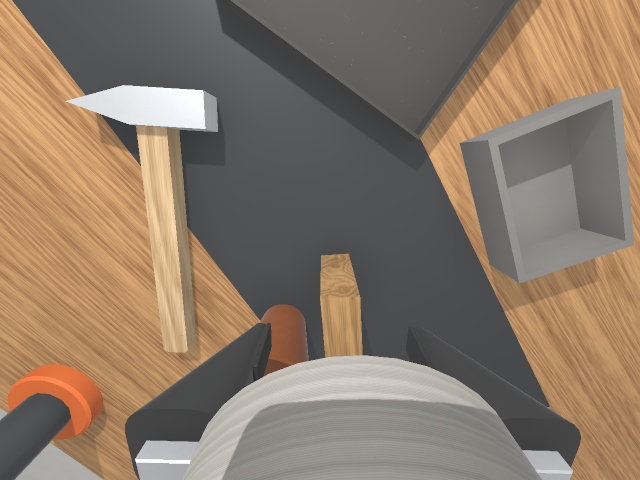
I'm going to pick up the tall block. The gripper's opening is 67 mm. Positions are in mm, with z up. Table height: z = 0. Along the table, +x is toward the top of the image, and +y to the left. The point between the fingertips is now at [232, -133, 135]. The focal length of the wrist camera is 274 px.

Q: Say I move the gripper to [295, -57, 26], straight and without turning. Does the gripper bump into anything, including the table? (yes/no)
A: no

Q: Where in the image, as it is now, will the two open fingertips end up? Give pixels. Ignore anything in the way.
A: [199, 185] and [281, 187]

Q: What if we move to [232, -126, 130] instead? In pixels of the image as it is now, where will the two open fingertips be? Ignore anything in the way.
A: [260, 328] and [390, 331]

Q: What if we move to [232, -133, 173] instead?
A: [252, 398] and [437, 403]

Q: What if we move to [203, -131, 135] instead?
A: [270, 381] and [398, 385]

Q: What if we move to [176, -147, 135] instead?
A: [303, 421] and [424, 424]
